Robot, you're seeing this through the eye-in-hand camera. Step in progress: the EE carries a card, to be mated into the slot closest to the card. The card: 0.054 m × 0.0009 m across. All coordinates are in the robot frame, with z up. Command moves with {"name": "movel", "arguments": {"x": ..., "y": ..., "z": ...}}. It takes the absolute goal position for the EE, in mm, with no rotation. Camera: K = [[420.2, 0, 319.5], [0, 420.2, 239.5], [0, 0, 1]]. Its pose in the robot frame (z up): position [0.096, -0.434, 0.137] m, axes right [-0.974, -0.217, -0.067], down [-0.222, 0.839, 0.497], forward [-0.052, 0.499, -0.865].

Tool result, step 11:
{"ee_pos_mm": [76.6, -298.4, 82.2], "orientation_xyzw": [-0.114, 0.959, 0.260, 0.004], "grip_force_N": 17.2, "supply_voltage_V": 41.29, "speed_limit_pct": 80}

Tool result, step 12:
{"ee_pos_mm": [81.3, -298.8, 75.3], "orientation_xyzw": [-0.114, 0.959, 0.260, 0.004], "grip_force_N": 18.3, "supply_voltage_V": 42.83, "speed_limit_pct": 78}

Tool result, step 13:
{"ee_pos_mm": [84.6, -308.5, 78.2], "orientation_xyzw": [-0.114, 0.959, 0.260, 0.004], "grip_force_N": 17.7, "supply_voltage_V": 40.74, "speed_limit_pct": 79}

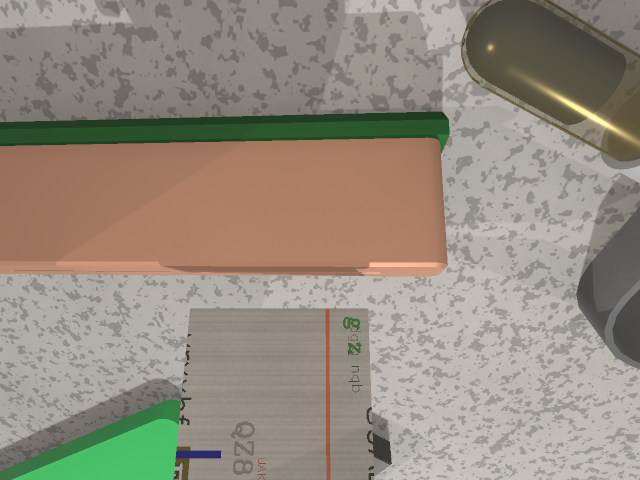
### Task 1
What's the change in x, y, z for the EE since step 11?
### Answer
[8.0, -10.1, -4.0]
